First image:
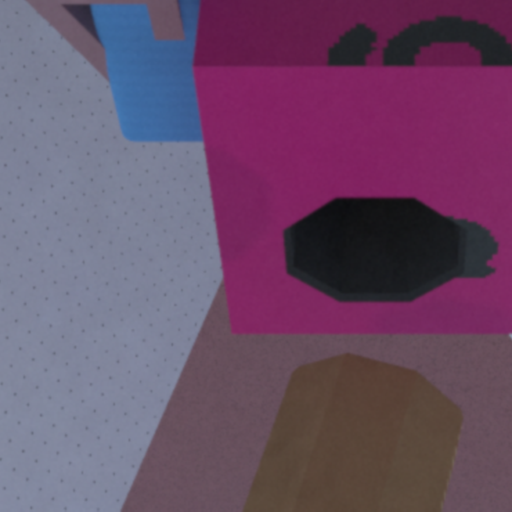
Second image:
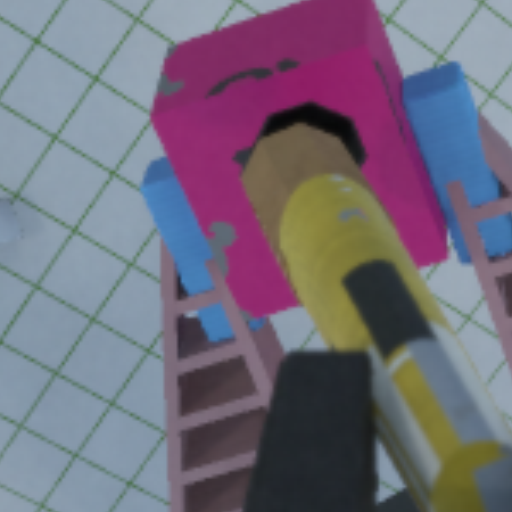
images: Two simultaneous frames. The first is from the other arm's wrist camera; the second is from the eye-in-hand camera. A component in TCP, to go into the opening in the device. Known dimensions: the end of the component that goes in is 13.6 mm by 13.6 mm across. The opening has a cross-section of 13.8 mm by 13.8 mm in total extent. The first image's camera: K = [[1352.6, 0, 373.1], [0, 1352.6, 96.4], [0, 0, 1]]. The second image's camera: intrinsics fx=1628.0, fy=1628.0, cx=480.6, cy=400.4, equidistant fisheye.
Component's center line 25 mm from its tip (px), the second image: (343, 257)
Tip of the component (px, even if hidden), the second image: (295, 174)
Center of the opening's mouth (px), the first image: (375, 252)
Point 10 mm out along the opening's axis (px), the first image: (375, 358)
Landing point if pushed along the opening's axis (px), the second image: (298, 132)
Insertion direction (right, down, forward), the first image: [0.00, -0.75, 0.66]
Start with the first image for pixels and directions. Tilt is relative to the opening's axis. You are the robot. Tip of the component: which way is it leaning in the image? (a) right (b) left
a
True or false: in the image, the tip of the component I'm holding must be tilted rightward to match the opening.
False
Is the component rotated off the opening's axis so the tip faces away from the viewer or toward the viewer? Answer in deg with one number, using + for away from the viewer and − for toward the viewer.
1.3
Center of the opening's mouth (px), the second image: (308, 154)
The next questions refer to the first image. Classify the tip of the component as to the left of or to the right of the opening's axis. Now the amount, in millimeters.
Right, 0.2 mm
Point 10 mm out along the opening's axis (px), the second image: (306, 188)
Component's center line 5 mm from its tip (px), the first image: (360, 461)
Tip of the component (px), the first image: (377, 404)
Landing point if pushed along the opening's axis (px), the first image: (377, 276)
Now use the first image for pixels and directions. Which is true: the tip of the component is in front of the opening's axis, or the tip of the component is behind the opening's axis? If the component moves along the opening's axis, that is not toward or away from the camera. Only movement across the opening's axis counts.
Behind
